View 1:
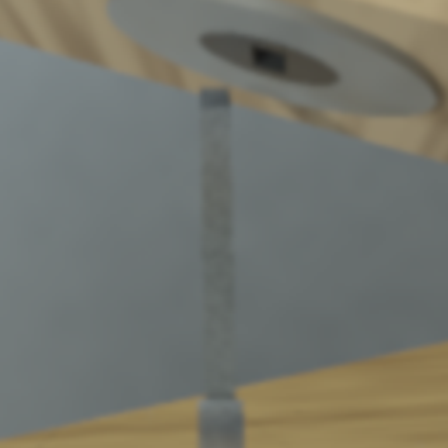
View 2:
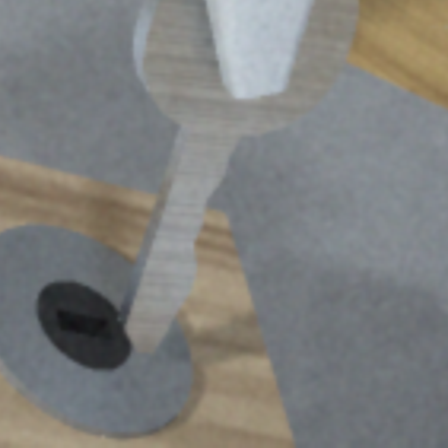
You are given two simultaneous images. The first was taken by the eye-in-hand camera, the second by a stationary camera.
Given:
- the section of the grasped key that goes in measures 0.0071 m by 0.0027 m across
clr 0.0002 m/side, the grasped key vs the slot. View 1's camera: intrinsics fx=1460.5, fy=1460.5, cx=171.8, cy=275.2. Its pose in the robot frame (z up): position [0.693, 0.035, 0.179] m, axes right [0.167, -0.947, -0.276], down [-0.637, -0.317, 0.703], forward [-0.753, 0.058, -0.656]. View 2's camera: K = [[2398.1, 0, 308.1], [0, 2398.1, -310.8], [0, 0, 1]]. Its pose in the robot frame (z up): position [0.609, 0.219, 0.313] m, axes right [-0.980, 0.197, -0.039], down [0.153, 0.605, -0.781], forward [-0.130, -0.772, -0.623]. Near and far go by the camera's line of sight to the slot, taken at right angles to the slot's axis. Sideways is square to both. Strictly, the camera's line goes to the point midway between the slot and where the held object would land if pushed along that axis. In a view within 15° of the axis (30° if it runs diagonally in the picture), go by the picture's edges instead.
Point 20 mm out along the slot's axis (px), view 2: (173, 215)
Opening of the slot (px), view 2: (84, 325)
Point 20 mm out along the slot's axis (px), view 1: (204, 274)
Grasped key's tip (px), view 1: (214, 91)
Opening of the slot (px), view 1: (269, 59)
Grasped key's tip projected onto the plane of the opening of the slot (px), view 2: (128, 362)
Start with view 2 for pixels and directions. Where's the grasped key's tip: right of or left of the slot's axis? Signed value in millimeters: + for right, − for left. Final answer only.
6.8
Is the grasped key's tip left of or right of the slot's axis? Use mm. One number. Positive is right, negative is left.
6.8
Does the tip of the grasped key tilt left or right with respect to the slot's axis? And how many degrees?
19 deg right
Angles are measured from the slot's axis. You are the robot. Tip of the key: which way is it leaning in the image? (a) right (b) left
a
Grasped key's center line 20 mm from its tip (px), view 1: (218, 301)
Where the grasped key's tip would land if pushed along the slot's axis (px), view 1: (224, 61)
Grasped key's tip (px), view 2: (141, 346)
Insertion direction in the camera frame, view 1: [0.29, -0.95, 0.08]
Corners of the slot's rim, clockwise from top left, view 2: (55, 309), (108, 320), (112, 341), (59, 329)
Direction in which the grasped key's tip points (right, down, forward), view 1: [-0.01, -0.96, 0.27]
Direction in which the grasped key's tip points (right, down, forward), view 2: [-0.30, 0.93, 0.22]
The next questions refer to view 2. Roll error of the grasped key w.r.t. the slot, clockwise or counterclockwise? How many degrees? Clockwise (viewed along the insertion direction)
1 deg clockwise
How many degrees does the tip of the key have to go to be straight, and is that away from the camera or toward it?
7°, away from the camera
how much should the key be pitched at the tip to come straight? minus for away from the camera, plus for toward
-7°
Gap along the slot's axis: 3.0 mm
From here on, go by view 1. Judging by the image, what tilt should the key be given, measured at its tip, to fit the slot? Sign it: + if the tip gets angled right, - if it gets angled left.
17°
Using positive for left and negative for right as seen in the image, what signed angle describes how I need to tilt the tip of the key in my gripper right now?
-17°
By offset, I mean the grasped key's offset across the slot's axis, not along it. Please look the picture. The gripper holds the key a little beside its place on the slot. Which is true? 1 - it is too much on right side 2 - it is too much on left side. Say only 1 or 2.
2
